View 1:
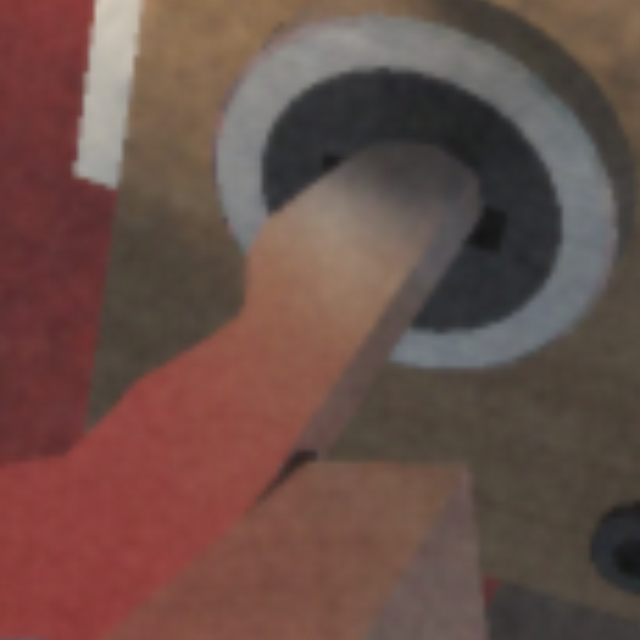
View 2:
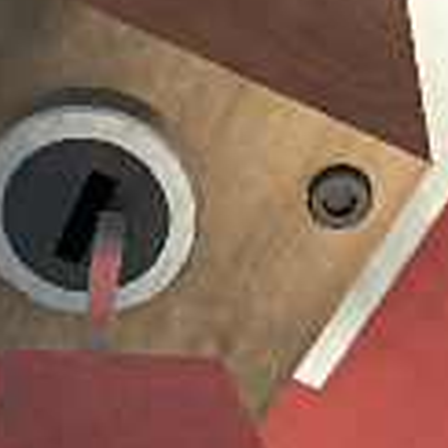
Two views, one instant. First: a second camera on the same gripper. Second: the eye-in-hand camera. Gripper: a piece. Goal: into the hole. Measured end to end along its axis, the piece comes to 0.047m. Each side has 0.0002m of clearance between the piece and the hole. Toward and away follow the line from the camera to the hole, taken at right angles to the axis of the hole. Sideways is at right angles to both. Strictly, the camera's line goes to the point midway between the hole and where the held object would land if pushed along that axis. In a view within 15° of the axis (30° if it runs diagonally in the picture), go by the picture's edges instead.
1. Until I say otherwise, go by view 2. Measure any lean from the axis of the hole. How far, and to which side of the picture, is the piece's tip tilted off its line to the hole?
3° to the left
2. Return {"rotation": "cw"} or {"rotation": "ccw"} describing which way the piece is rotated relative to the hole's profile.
{"rotation": "ccw"}
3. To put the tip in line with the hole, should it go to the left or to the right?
Left
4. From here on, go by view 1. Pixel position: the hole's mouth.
(412, 204)
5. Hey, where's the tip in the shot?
(408, 163)
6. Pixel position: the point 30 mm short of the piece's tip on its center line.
(165, 495)
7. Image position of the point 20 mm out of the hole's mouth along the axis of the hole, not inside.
(258, 428)
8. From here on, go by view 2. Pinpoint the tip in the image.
(112, 225)
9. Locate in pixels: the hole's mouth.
(85, 218)
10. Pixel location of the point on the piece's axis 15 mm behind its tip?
(98, 323)
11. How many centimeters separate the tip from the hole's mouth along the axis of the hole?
0.02 cm
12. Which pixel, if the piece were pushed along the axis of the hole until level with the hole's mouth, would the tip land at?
(112, 224)
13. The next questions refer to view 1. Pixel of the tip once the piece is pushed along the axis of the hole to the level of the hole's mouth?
(409, 160)
